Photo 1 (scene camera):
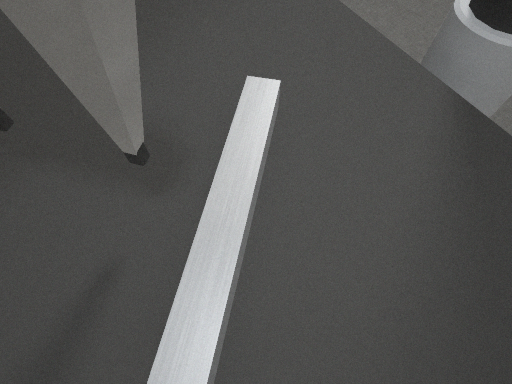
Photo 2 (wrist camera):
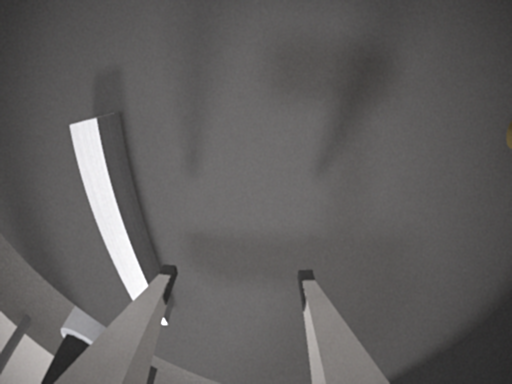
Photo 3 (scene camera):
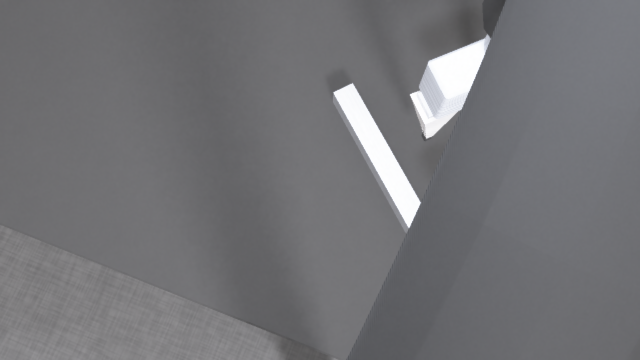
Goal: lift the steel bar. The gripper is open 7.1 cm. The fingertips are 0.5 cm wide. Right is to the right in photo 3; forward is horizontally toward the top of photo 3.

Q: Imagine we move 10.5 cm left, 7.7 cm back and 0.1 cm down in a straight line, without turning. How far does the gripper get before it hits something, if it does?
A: All the way
